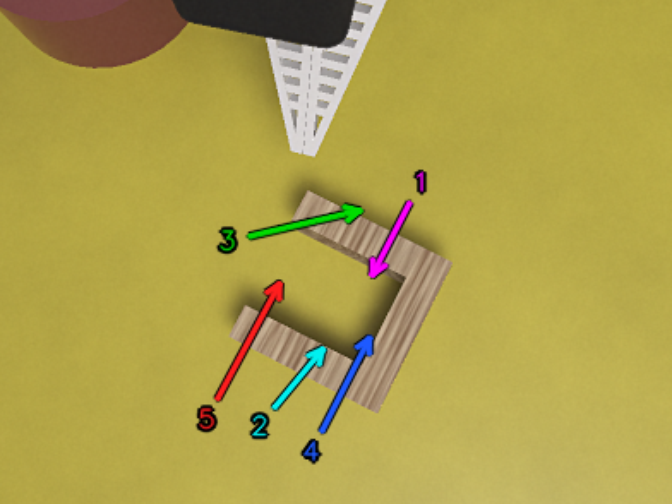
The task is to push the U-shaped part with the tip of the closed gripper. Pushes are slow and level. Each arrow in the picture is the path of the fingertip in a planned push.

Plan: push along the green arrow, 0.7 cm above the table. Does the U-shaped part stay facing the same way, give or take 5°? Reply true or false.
false
